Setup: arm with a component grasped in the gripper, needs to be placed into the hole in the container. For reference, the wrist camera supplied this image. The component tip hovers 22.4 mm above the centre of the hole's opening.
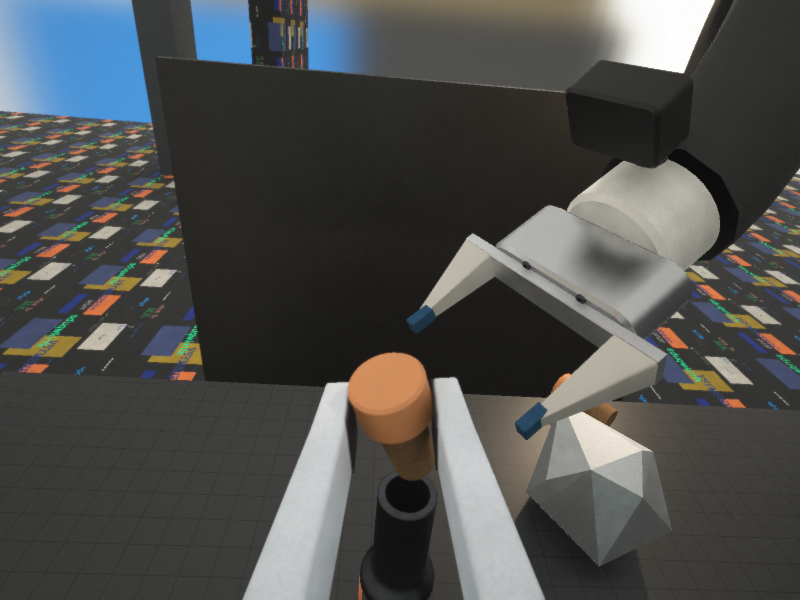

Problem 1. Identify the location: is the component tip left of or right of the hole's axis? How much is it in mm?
right, 0.9 mm

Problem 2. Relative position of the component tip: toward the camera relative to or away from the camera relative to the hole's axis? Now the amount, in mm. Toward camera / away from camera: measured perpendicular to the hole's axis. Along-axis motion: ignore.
toward, 4.9 mm

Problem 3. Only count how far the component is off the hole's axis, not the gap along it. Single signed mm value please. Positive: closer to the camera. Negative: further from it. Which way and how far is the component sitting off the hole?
4.9

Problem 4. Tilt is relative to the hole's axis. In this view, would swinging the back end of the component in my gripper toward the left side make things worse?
Yes

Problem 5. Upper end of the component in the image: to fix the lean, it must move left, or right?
right

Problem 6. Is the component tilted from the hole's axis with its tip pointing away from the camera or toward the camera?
away
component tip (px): x=414, y=461
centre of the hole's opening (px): x=407, y=492
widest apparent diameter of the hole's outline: 45 px
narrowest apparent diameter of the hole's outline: 38 px
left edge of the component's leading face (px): x=394, y=461
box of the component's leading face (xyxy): [394, 443, 434, 480]
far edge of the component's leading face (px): x=415, y=443
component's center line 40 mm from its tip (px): x=387, y=385
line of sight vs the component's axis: 34°
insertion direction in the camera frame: [-0.08, 0.87, 0.49]
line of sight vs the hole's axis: 39°
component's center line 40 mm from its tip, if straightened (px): x=426, y=368
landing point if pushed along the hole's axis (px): x=408, y=504
